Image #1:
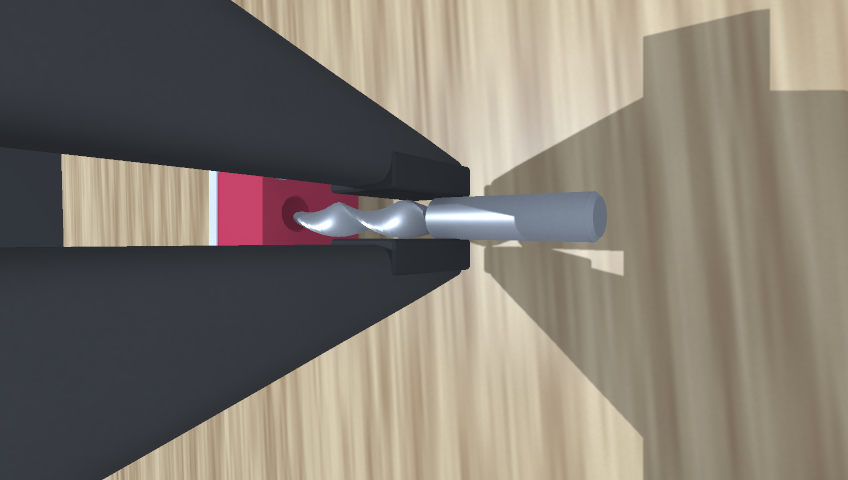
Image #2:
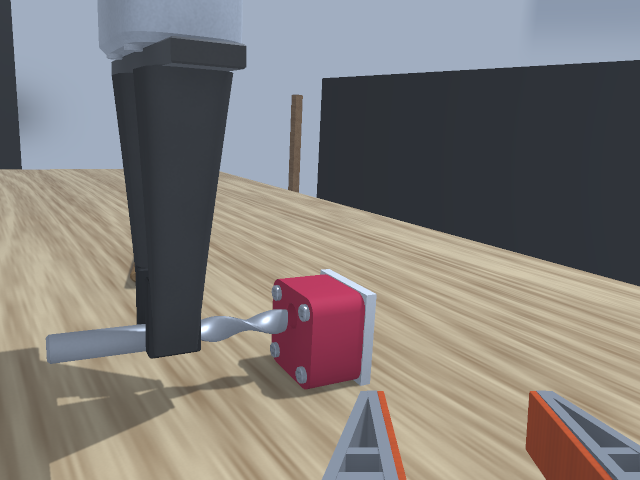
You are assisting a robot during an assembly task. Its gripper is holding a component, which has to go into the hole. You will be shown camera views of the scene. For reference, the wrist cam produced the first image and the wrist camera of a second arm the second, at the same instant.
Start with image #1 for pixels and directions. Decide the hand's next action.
Move the component 1.8 mm up in the image and 1.9 mm towards the camera. Then push it straight in.
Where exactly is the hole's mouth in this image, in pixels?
[296, 213]
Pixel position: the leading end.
[306, 219]
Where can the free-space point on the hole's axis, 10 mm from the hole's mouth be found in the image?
[320, 212]
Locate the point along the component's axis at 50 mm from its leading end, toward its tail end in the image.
[452, 218]
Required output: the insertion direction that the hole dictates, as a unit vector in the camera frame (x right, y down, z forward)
[-0.79, 0.00, 0.61]
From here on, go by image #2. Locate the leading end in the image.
[285, 320]
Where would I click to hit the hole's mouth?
[291, 316]
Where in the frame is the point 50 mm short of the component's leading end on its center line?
[150, 336]
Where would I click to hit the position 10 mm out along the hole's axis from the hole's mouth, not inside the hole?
[266, 319]
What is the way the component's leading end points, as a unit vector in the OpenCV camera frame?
[0.89, -0.05, 0.45]
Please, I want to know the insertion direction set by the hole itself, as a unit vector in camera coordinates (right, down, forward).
[0.88, -0.06, 0.47]
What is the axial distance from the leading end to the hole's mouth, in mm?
1.6 mm
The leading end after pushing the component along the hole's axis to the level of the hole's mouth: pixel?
[289, 319]
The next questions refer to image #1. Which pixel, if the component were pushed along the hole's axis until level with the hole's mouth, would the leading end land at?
[302, 219]
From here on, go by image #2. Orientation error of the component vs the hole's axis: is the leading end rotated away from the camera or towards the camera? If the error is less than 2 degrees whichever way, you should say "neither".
neither
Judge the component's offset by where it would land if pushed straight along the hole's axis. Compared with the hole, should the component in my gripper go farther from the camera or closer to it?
It should go closer to the camera.
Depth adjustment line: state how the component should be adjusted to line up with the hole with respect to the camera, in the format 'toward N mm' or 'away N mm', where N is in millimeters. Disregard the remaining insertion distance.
toward 2.4 mm
